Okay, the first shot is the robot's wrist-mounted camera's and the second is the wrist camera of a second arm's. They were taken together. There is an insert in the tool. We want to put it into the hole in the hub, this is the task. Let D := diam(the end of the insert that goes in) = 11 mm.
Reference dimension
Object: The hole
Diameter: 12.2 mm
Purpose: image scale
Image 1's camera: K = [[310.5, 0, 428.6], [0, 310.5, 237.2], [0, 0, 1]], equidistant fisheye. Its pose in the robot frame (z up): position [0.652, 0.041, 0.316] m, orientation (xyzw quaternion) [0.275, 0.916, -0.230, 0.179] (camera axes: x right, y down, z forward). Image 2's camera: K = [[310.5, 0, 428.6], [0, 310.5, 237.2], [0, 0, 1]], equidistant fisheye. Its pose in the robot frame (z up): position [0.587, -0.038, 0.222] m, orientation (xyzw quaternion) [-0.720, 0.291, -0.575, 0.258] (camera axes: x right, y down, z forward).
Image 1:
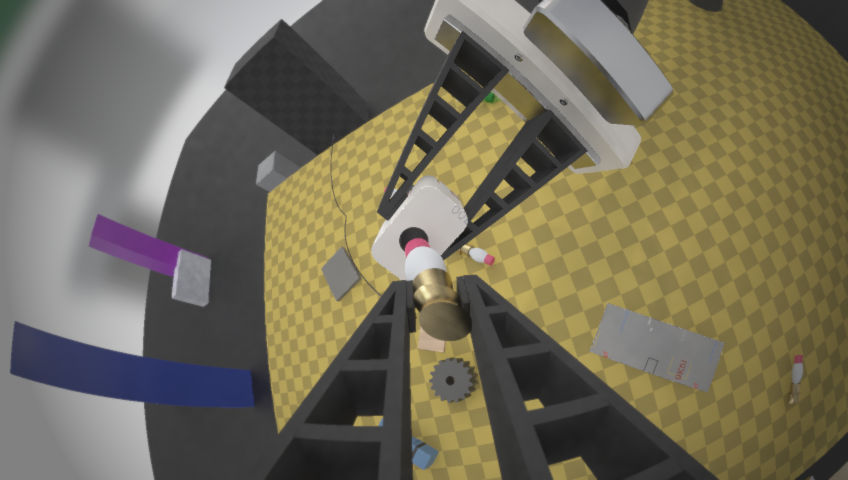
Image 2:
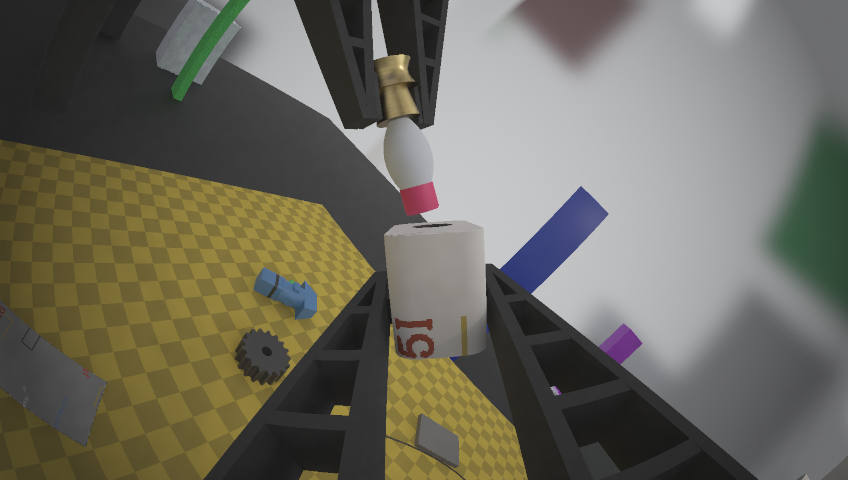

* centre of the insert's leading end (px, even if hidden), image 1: (417, 249)
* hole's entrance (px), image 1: (413, 241)
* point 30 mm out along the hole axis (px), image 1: (410, 270)
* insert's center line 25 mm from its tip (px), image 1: (428, 278)
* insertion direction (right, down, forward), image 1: [0.00, -0.33, 0.94]
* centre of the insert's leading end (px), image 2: (422, 211)
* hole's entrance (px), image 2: (432, 225)
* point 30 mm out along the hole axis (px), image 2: (425, 133)
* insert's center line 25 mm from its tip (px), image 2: (402, 136)
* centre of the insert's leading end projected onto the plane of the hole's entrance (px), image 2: (423, 226)
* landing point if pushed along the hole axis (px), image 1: (417, 245)

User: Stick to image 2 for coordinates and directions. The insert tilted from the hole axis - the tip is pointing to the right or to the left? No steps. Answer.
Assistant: right

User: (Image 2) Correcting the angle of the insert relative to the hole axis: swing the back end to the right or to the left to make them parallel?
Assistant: right

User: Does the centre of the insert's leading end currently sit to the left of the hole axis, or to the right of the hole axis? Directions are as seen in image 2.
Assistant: left

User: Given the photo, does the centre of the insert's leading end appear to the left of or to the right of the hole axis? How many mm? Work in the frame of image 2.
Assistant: left, 2.6 mm

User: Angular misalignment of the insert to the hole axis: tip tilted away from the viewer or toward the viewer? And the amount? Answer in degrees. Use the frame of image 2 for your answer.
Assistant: away, 4.7 deg

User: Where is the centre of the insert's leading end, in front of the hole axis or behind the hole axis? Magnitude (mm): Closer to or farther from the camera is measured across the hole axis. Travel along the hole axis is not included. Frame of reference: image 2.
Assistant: behind, 0.5 mm
